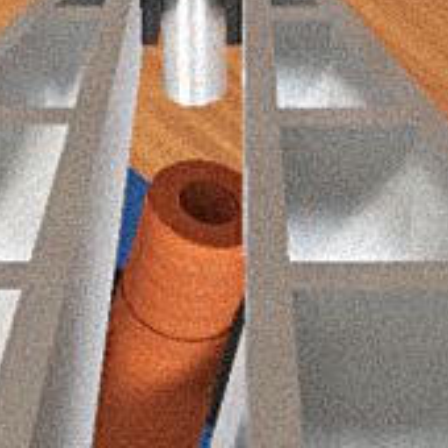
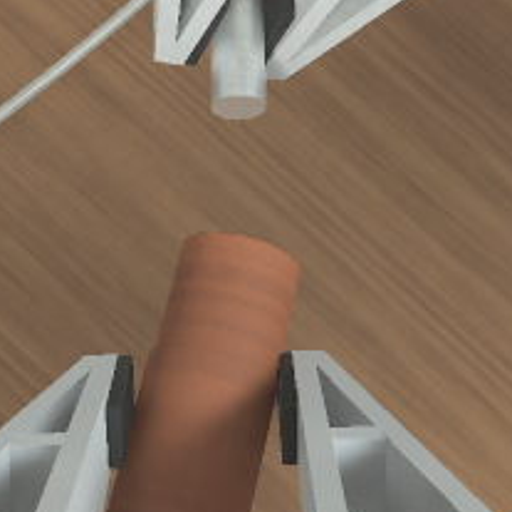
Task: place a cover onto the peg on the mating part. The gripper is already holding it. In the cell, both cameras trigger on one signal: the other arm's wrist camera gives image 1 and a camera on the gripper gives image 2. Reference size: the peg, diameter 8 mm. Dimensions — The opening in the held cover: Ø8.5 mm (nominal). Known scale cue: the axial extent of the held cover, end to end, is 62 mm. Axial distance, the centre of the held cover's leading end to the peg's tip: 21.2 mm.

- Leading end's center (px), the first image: (209, 201)
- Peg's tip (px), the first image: (195, 86)
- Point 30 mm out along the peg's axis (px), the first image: (198, 273)
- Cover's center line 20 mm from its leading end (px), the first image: (177, 306)
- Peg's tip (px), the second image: (238, 107)
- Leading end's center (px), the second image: (241, 256)
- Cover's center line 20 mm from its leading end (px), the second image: (208, 392)
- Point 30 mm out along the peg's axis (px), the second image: (242, 307)
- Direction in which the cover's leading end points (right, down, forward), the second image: [0.22, -0.90, 0.36]
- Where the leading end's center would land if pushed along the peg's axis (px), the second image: (239, 120)
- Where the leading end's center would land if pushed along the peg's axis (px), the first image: (207, 69)
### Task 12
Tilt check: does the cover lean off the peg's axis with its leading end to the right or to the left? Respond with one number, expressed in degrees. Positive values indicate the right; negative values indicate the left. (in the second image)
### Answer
14
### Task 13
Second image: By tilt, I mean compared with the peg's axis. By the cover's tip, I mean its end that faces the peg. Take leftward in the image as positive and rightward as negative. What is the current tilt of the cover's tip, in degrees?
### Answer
-14°
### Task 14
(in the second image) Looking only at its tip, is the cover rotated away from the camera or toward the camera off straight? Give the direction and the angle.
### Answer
Away from the camera, 2°
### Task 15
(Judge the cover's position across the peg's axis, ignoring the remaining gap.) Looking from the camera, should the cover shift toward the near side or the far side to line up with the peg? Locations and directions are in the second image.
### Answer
Near side
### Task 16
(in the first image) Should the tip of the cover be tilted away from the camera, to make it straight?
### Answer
Yes
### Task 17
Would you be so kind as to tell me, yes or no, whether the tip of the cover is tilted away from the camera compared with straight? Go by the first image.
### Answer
No
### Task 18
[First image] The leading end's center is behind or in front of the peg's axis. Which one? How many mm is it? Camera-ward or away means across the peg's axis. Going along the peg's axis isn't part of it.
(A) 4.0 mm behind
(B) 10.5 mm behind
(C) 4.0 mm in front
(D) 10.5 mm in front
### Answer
A
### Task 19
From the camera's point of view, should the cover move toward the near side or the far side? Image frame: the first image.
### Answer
Toward the near side.
